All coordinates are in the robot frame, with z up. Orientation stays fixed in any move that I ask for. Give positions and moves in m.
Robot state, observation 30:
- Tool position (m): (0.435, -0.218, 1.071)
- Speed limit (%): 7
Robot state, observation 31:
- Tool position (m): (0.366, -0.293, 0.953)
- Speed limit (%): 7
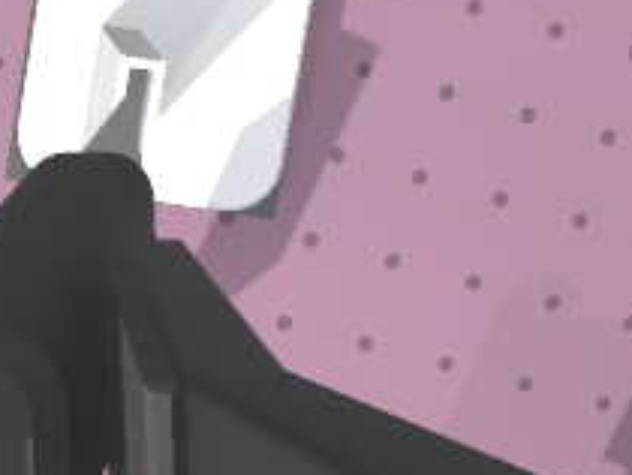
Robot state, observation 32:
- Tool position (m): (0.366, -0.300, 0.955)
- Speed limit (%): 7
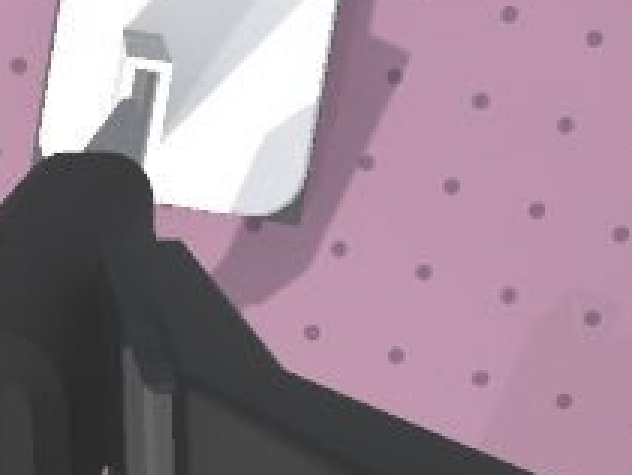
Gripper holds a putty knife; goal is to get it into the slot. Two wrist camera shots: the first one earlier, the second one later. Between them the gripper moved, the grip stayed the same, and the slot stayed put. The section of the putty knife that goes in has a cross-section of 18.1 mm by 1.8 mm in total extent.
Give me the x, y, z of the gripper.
(0.366, -0.300, 0.955)
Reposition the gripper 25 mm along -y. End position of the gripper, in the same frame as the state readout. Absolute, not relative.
(0.366, -0.325, 0.955)
